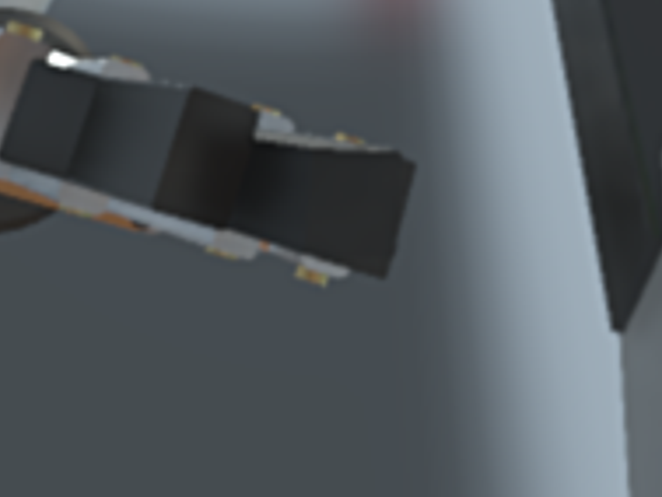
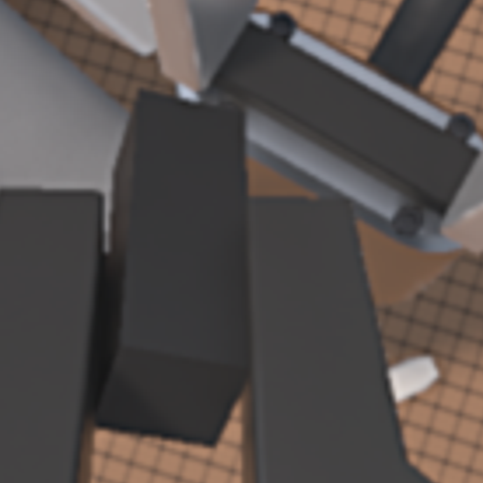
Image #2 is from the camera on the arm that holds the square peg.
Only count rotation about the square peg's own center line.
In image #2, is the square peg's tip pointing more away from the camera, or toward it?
Away
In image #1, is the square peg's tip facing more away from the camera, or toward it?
Toward
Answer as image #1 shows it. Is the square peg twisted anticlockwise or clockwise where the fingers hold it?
Anticlockwise
